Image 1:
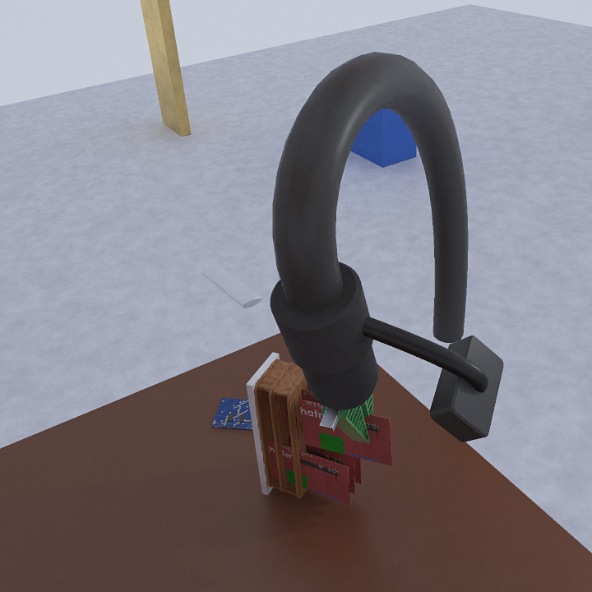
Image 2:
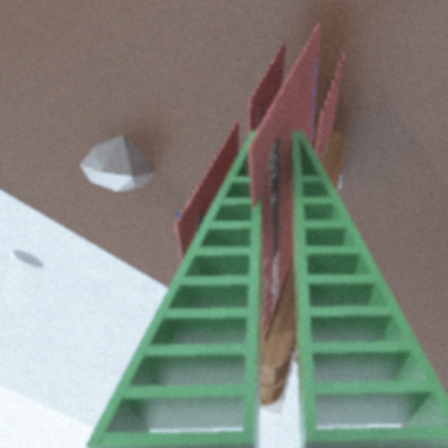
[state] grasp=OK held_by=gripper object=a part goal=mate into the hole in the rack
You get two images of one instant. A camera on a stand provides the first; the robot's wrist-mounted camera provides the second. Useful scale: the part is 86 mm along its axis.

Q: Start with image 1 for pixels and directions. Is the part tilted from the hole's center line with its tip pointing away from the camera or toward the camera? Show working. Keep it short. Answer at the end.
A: If it were straight, the part would be seen about 69° from end-on
It's seen about 67° from end-on
Its tail end leans 69 - 67 = 2° toward the camera, so its tip points away from the camera
So: away
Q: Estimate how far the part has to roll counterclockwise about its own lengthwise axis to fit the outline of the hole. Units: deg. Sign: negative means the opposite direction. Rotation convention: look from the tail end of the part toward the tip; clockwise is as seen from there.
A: 3
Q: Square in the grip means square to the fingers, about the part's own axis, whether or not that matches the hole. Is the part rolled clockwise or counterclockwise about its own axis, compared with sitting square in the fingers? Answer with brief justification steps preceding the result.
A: Across its tip, its midline runs from [299, 400] to [305, 443]
Square in the fingers, that would run from [295, 407] to [308, 436]
So it's rolled about 19° clockwise
So: clockwise
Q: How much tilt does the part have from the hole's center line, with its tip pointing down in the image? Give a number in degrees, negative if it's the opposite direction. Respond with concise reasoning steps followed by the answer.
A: Tip at [302, 422]
50 mm back along its center line: [352, 433]
If it were straight, that would be at [351, 438]
The difference has a component of 4.6 px up in the image
At about 1.13 px/mm, that's 4.6 / 1.13 = 4.1 mm
Its tail end leans asin(4.1 / 50) = 5° that way, so its tip points down in the image
So: 5
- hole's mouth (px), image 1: [296, 420]
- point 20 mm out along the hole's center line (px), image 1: [315, 426]
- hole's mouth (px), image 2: [285, 280]
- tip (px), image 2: [286, 271]
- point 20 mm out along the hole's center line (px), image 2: [288, 248]
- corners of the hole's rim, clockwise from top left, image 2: [298, 233], [301, 233], [268, 338], [264, 337]
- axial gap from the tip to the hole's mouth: 6.2 mm
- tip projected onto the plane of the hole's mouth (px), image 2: [285, 280]
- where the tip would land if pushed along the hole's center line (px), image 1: [296, 420]
